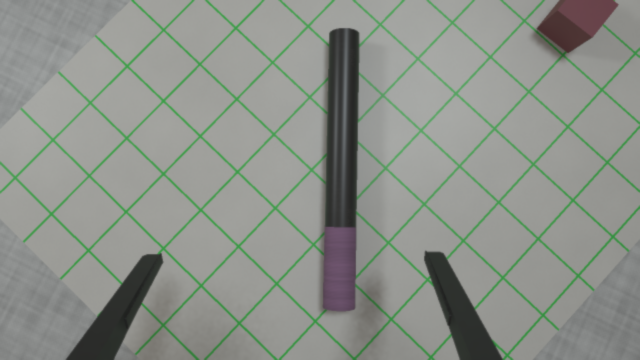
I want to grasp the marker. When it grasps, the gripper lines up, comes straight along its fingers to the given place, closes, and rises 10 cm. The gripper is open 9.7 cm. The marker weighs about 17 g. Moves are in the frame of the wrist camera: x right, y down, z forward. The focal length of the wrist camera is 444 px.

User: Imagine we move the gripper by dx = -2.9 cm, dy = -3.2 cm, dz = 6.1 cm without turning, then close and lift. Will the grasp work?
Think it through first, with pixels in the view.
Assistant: Open fingertips: (147, 173) and (338, 171)
Their height above the table: 0.8 cm
Way in: a finger hits the marker at (342, 184).
Answer: No
